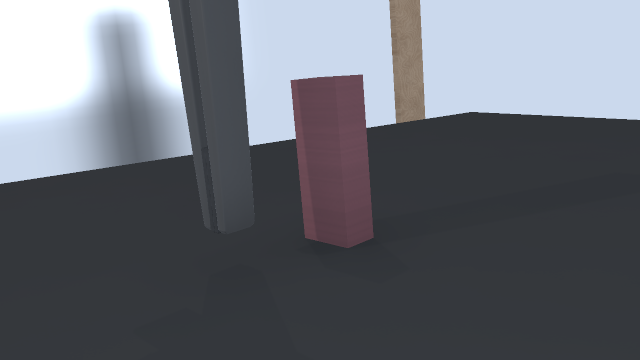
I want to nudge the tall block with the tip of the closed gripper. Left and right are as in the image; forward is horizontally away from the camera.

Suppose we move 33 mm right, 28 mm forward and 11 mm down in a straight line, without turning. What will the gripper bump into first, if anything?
The tall block
